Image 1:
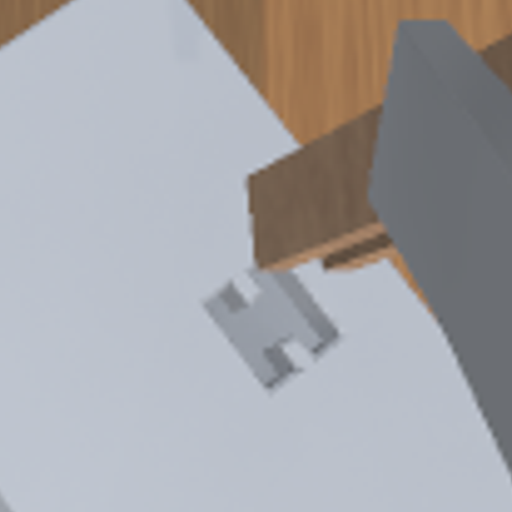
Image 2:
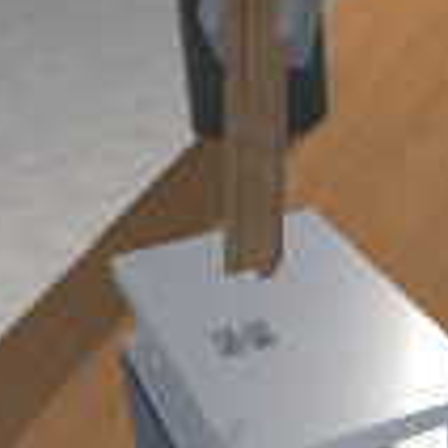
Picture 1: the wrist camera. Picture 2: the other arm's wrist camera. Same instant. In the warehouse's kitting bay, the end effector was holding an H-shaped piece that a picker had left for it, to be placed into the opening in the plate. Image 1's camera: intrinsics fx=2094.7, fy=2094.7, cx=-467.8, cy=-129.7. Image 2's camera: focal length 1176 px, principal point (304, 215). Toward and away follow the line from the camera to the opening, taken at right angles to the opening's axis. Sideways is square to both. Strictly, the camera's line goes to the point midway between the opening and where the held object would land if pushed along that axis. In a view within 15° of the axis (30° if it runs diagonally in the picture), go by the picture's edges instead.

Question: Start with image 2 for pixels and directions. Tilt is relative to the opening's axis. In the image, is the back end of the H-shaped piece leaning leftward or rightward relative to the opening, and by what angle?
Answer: Rightward, 6°

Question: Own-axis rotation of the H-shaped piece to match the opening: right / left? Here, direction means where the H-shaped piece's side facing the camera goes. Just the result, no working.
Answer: Right

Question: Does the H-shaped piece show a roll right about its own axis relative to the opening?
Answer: No

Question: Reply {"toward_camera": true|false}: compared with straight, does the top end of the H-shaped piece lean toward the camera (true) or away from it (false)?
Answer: {"toward_camera": false}

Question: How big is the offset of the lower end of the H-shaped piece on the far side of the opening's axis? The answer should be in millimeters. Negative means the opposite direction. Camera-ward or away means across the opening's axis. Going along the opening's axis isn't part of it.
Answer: -7

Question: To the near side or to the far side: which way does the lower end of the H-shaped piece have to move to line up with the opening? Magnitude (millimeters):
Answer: 7 mm to the far side
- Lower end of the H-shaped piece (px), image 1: (297, 223)
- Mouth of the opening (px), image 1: (275, 318)
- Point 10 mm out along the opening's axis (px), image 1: (316, 301)
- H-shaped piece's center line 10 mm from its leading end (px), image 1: (335, 207)
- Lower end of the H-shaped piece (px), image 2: (253, 266)
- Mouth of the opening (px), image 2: (242, 336)
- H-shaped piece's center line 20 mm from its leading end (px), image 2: (255, 166)
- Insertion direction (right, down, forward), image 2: [0.07, 0.90, 0.44]
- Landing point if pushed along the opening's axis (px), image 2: (262, 353)
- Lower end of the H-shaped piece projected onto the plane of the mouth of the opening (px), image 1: (219, 263)

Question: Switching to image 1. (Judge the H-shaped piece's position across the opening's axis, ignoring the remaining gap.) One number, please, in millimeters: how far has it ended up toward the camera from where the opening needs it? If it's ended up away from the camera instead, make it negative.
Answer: +3 mm

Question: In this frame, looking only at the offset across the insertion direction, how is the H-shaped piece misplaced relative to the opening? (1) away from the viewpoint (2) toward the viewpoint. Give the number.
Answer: 2
